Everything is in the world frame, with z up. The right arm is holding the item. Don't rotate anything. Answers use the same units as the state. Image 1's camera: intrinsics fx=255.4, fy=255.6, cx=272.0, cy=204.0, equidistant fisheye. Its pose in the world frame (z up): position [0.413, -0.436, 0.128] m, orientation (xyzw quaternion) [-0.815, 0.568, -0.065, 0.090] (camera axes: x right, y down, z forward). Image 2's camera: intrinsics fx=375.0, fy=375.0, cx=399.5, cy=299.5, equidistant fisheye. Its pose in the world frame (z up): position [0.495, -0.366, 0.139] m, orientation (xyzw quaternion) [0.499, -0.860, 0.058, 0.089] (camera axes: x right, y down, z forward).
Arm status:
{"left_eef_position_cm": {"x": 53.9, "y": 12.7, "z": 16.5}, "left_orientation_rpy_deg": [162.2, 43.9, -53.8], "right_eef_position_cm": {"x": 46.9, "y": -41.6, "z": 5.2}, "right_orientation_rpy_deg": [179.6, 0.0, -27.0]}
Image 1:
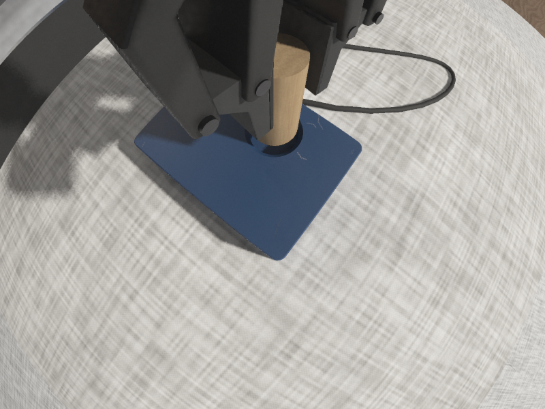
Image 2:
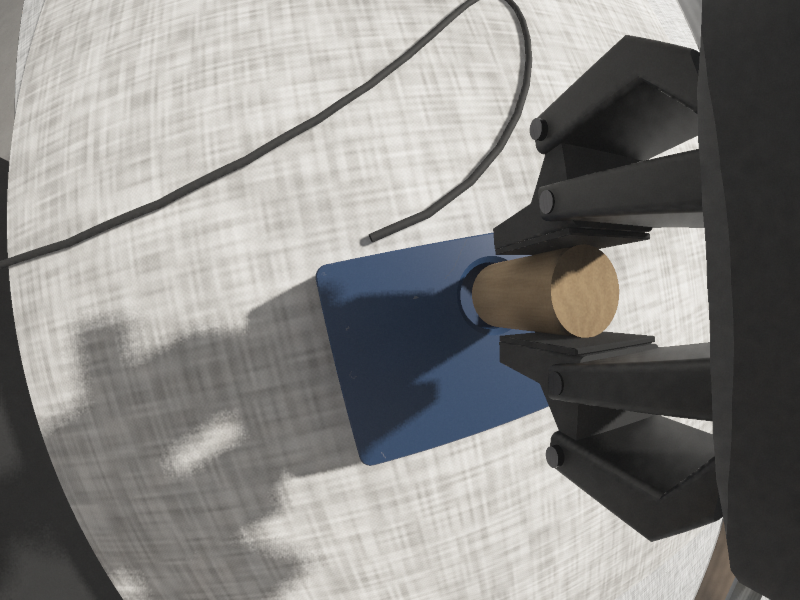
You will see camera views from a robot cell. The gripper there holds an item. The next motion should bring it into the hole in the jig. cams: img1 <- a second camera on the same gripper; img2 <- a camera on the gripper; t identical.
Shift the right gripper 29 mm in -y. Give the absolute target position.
{"x": 46.9, "y": -44.5, "z": 5.2}

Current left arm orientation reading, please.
[162.2, 43.9, -53.8]
